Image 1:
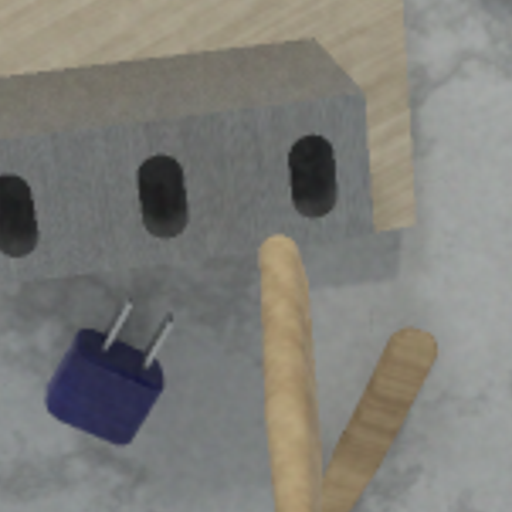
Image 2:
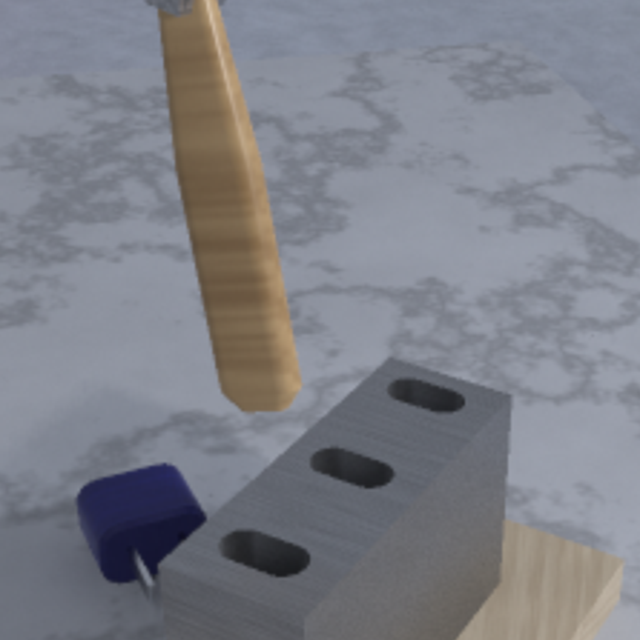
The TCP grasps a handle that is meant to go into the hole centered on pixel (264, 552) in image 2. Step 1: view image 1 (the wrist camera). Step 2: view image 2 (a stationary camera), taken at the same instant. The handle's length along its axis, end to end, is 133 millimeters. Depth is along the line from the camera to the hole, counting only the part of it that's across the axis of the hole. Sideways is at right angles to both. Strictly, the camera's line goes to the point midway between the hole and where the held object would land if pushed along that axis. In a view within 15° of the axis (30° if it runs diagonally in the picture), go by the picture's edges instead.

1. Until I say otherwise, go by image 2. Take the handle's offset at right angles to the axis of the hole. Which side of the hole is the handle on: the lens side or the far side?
the far side

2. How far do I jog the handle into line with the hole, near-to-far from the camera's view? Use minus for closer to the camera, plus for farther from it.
-12.4 mm

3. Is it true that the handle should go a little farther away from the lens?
No

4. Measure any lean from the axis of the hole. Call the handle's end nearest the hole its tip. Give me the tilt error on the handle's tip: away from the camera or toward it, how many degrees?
Toward the camera, 16°

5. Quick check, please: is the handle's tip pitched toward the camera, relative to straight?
Yes

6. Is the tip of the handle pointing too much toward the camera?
Yes

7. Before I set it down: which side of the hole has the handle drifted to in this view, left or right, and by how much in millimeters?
Right, 1.7 millimeters

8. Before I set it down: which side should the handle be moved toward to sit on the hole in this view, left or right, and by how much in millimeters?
Left, 1.7 millimeters

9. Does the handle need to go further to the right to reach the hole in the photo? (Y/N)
N

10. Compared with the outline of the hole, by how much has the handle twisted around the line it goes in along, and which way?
Anticlockwise, 10°.

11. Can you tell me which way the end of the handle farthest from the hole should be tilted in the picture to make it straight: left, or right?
Right

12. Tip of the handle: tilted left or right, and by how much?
Right by 7°
